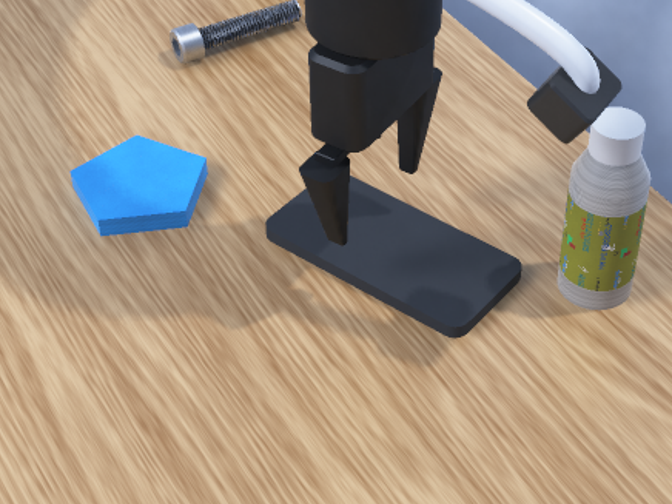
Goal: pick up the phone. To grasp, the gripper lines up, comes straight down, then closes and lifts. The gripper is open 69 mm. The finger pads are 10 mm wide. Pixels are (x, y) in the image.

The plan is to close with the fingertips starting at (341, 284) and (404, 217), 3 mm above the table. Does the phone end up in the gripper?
No
